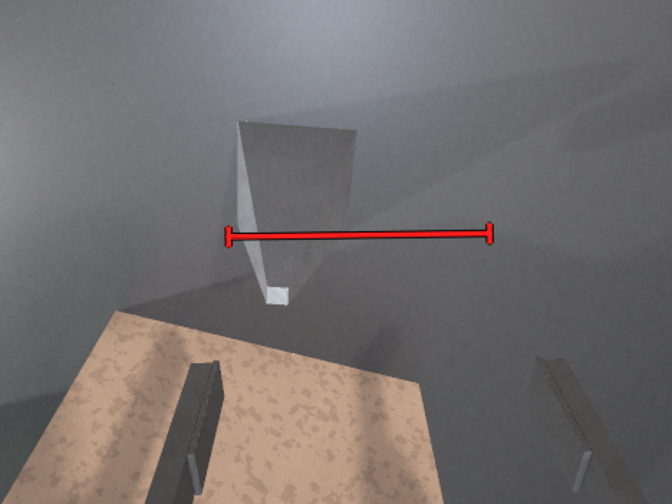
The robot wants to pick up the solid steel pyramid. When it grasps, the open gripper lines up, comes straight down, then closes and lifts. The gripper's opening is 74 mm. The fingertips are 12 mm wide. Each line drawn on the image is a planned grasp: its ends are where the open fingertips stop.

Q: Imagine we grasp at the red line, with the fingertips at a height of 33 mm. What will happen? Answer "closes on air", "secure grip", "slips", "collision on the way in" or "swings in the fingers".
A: secure grip
